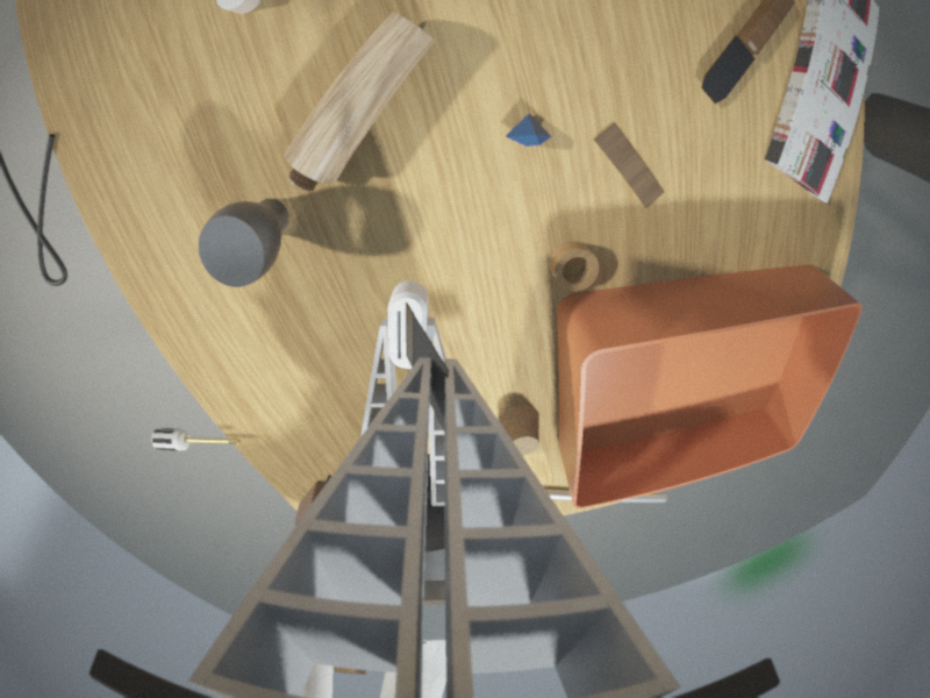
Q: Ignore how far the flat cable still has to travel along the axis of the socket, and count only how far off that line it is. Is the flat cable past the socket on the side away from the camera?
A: No
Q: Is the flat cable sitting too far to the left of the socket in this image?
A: No
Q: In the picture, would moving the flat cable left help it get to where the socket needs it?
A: Yes
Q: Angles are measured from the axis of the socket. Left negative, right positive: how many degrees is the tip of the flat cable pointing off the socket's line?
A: -20°
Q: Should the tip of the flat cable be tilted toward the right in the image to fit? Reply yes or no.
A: yes
